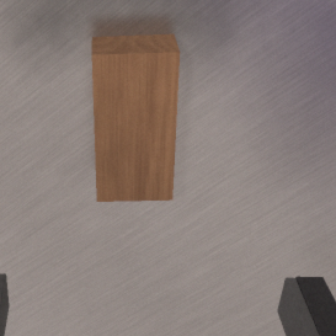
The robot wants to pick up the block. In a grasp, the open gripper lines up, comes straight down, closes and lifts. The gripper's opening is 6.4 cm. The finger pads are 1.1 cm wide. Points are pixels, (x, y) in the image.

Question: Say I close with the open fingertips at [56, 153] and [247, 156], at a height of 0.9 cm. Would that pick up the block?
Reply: Yes.
